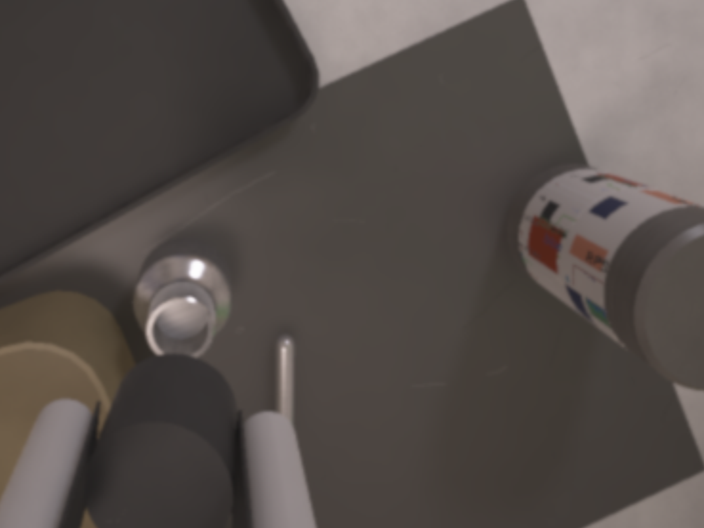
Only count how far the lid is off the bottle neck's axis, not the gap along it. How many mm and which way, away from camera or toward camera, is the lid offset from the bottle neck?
18.4 mm toward the camera.

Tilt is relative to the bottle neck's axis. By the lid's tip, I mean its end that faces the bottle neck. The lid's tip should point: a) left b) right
a
